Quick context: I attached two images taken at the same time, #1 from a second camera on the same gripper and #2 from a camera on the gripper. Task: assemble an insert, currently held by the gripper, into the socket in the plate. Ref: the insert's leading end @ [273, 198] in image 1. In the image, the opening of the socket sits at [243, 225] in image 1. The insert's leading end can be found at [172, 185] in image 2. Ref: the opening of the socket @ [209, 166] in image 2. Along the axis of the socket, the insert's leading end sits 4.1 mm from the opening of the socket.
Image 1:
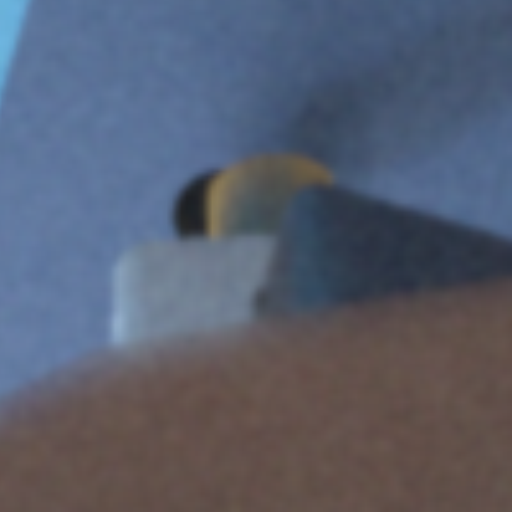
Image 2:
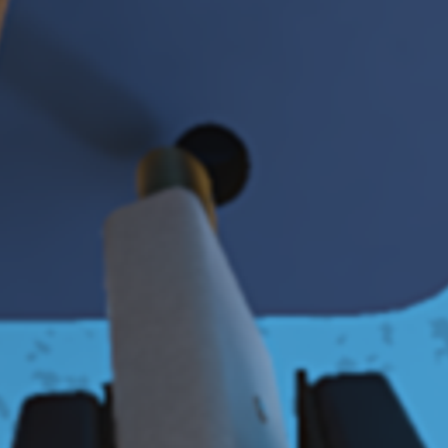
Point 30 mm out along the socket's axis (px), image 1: [190, 359]
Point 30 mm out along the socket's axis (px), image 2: [216, 429]
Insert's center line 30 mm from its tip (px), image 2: [202, 403]
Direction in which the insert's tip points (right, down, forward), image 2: [-0.05, -0.30, 0.95]
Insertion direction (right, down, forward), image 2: [0.02, -0.45, 0.89]
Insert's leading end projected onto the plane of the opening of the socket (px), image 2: [172, 154]
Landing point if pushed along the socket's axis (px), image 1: [278, 185]
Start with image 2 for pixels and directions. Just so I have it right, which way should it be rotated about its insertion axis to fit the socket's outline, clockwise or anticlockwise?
Clockwise
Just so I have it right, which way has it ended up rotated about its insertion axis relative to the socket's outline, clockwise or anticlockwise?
Anticlockwise
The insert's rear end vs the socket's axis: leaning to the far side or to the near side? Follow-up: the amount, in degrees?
Near side, 9 degrees
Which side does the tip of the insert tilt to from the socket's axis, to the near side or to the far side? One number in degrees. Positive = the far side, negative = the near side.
9
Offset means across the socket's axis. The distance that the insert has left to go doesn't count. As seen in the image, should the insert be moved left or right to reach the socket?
Right
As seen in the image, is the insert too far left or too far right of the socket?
Too far left
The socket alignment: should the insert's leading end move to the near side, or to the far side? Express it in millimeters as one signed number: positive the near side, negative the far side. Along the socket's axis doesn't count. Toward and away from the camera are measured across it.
-1
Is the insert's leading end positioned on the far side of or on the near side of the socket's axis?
Near side
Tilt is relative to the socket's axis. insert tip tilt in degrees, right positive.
-4
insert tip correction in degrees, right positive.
4
